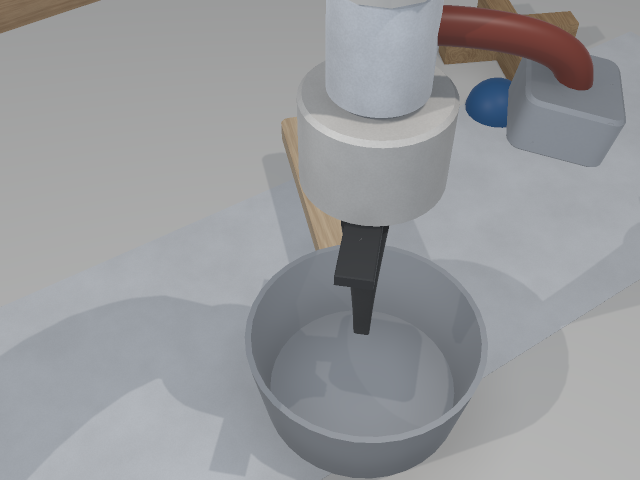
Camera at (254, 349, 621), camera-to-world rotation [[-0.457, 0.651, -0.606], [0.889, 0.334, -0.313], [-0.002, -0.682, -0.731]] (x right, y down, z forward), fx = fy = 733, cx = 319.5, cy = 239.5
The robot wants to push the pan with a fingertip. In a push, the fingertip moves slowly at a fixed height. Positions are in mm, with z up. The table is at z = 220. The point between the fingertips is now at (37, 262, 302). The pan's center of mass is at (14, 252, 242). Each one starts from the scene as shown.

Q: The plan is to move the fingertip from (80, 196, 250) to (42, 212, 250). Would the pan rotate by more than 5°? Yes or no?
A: Yes

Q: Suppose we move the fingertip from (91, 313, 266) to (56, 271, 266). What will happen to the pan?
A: It slides, and turns clockwise by about 10° (seen from above).

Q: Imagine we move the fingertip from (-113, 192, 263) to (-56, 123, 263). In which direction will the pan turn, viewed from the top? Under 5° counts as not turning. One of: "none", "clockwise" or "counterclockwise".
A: counterclockwise
